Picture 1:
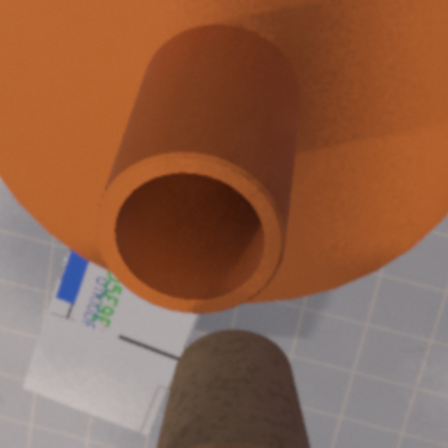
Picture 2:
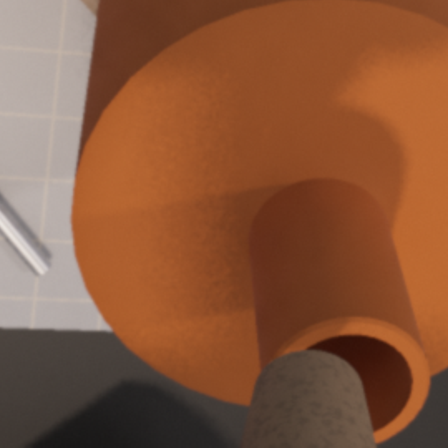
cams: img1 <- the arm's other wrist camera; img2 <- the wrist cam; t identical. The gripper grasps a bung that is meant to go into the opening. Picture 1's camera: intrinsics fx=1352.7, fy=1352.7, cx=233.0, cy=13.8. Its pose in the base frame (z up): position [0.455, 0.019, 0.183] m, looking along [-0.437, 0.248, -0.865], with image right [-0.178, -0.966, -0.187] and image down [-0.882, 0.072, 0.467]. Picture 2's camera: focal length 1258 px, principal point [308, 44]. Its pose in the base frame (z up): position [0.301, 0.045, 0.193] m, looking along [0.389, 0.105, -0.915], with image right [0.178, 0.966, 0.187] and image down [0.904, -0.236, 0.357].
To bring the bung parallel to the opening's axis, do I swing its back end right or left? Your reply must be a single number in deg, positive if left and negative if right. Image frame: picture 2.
-5
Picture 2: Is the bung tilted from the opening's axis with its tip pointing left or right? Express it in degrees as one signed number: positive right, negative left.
+5
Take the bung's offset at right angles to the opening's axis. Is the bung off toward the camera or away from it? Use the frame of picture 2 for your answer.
toward
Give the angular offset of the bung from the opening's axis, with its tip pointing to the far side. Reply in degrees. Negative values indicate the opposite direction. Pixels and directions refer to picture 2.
+1
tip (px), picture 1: [233, 377]
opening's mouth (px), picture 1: [189, 237]
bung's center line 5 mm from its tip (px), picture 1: [233, 417]
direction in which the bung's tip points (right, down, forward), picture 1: [0.00, -0.42, 0.91]
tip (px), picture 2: [308, 394]
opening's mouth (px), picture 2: [347, 388]
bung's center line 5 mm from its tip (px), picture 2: [308, 431]
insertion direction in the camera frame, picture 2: [-0.10, -0.42, 0.90]
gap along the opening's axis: 9.5 mm
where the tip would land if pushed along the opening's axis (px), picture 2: [299, 330]
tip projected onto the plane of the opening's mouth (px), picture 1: [243, 310]
